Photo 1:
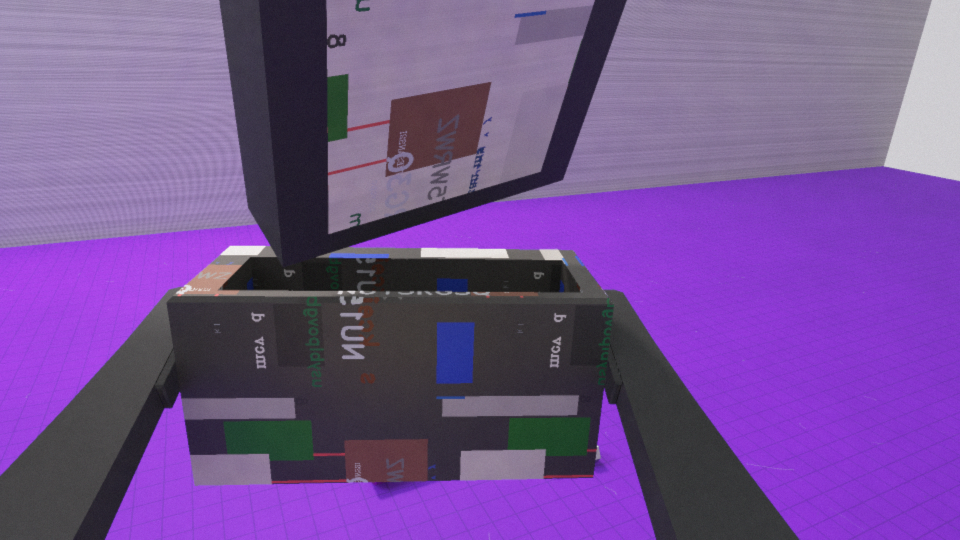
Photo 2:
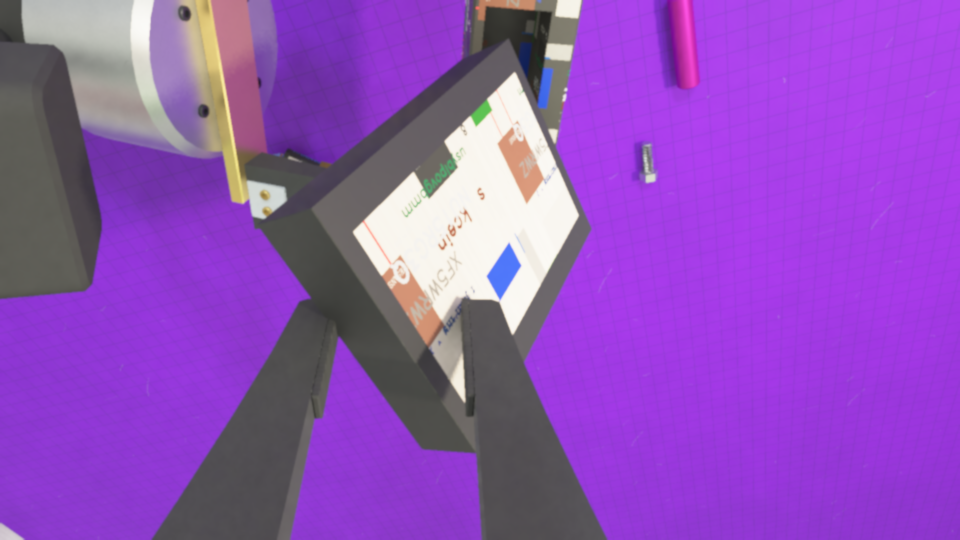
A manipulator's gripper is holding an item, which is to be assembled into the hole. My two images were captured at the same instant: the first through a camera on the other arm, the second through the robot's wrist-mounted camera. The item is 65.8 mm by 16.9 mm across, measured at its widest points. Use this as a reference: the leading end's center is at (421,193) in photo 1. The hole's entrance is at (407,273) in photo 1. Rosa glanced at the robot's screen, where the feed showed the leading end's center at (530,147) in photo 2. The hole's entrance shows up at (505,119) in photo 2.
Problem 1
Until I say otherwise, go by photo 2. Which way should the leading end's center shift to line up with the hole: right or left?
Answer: Left
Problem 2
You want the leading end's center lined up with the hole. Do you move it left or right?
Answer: Left
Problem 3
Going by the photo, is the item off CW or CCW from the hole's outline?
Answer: It's off 33° CCW.
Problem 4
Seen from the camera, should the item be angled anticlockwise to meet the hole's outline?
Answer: No
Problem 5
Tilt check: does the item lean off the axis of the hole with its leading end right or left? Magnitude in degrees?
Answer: Right, 28°
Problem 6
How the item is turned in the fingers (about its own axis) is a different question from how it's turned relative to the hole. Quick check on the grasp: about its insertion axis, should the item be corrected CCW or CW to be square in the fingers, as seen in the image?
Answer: CW
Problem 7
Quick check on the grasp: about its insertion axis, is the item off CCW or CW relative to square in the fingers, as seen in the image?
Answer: CCW
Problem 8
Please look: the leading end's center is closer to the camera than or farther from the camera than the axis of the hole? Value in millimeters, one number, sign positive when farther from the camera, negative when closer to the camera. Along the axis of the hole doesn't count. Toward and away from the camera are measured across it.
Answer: 5.0
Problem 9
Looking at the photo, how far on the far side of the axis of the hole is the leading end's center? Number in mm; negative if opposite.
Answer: 5.0
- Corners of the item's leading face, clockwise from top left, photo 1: (248,208), (519,140), (562,180), (283,268)
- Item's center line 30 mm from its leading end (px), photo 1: (439,58)
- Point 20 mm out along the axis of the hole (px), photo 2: (511,144)
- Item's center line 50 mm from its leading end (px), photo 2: (462,236)
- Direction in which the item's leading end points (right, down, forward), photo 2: [0.41, -0.60, 0.69]
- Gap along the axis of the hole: 15.5 mm
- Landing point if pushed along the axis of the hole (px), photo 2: (524,128)
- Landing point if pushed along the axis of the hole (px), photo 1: (421,263)
